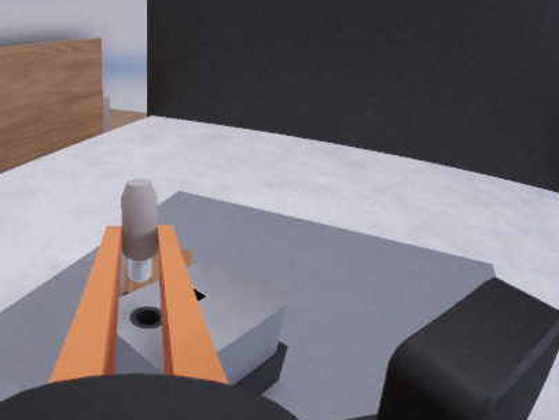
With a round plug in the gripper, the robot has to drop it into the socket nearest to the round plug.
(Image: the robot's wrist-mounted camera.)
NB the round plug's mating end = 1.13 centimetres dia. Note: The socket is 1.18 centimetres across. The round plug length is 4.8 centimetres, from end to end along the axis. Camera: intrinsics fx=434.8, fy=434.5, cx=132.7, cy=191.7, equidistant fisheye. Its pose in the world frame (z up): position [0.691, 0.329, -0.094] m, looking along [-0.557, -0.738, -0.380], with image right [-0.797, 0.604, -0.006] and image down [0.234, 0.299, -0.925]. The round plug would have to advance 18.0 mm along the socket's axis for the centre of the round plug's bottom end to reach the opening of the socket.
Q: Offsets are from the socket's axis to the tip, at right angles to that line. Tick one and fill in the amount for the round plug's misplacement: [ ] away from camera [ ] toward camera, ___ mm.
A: Away from camera, 7.8 mm
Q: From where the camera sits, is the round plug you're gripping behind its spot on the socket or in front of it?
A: Behind
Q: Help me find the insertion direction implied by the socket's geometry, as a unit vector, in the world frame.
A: [0.00, 0.00, -1.00]
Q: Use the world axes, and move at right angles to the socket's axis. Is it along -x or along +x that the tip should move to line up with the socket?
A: +x
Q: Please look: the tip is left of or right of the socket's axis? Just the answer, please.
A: Left
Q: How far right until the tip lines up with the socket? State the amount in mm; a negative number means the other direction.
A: 4.0
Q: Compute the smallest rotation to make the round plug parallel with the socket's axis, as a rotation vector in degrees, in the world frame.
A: [-2, 1, 0]
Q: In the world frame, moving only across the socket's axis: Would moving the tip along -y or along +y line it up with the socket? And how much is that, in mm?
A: +y, 8.5 mm
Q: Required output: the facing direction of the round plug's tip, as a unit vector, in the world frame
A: [0.02, 0.04, -1.00]
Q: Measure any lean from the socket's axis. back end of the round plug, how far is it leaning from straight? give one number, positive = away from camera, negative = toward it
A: +2°
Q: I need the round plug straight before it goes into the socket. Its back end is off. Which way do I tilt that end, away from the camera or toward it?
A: Toward the camera.
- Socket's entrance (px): [148, 317]
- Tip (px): [140, 277]
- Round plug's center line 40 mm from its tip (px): [139, 199]
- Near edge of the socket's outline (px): [148, 325]
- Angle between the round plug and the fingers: 90°
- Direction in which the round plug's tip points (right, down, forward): [0.02, 0.94, 0.34]
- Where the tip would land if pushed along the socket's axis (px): [140, 307]
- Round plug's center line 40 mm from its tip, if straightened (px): [140, 200]
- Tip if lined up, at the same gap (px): [148, 287]
